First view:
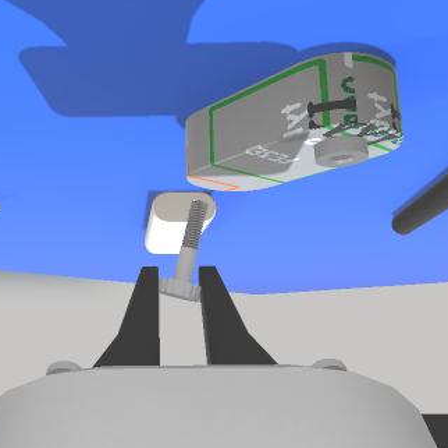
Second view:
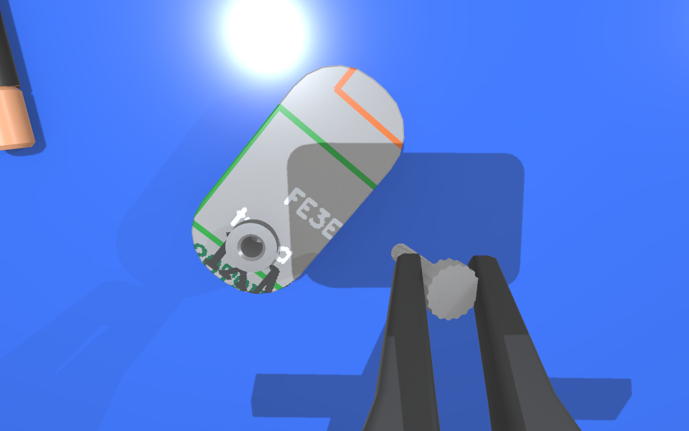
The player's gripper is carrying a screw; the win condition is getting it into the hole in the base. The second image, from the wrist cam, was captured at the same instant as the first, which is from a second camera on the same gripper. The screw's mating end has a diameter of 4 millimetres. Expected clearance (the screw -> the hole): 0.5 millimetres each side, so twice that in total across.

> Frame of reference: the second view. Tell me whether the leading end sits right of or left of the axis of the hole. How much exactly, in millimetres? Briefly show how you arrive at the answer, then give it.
Leading end at [399, 252], hole at [251, 247]
Gap along the axis ≈ 8.9 mm
Pushed straight in, it lands at [393, 240]
Its miss has a component of 141.7 px right
Scale that way ≈ 4.46 px/mm
Offset = 141.7 / 4.46 = 31.8 mm
Final answer: Right, 31.8 mm
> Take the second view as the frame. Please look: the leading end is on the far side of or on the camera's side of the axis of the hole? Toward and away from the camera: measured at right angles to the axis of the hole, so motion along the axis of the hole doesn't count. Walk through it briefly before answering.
The second view: leading end at [399, 252], hole at [251, 247]
The first view: leading end at [200, 202], hole at [341, 159]
Let g be the gap along the axis, d the offset away from the second view's camera, and s the offset to the right in the second view
s ≈ 31.8 mm
In the second view it looks -13.5 mm out along the axis: 0.33 g + 0.83 d - 0.45 s = -13.5
In the first view it looks 6.1 mm out along the axis: 0.96 g - 0.28 d - 0.1 s = 6.1
Solving: g = 8.9 mm, d = -2.6 mm
Final answer: Camera's side
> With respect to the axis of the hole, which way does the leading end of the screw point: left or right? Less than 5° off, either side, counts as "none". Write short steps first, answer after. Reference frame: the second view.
Leading end at [399, 252]
20 mm back along its center line: [448, 288]
If it were straight, that would be at [419, 288]
The difference has a component of 29.9 px right
At about 6.04 px/mm, that's 29.9 / 6.04 = 5.0 mm
Its back end leans asin(5.0 / 20) = 14° that way, so its leading end points left
Final answer: Left
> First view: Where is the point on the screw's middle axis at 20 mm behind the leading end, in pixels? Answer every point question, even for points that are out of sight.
[179, 288]
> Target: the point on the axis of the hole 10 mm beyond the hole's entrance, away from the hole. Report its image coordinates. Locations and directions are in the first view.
[345, 202]
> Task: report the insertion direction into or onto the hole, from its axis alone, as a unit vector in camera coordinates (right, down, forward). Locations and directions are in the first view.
[-0.01, -0.98, 0.21]
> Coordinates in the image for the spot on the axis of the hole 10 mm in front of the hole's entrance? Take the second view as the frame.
[243, 262]
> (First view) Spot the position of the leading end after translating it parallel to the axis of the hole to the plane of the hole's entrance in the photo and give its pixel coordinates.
[199, 164]
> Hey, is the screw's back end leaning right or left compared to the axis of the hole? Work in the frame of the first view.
Left
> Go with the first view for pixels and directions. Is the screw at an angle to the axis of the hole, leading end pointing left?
No
